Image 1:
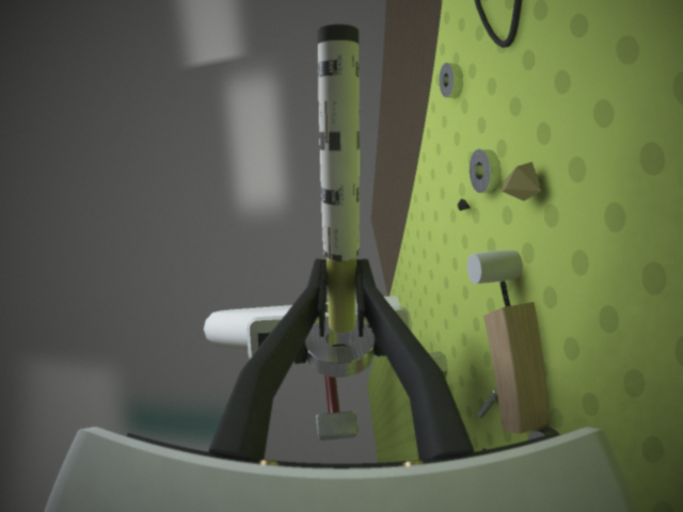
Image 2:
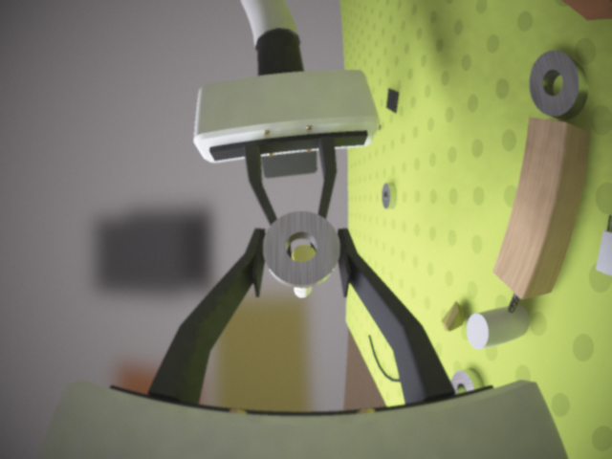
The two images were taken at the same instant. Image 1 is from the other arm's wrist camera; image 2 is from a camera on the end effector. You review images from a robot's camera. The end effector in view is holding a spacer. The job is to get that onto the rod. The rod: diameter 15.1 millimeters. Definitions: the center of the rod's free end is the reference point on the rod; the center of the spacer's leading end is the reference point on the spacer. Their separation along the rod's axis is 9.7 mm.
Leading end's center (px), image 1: x=339, y=338
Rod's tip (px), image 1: x=342, y=326
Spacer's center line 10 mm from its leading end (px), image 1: x=339, y=350
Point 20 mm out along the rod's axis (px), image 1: x=342, y=351
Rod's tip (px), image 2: x=304, y=255
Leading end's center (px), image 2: x=301, y=252
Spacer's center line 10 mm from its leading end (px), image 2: x=301, y=247
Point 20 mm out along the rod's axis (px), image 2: x=304, y=245
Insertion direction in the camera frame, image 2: [-0.02, 0.35, 0.94]
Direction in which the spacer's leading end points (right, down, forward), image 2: [-0.02, 0.35, 0.94]
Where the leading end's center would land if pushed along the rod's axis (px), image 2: x=301, y=257
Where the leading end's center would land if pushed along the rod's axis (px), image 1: x=339, y=325
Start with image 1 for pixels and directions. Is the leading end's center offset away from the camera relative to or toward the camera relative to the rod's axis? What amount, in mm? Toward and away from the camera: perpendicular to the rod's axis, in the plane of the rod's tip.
0.7 mm away
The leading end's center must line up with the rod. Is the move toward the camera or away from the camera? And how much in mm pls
0.7 mm toward
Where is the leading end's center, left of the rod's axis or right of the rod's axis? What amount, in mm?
1.6 mm left
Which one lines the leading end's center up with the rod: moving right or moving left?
Right
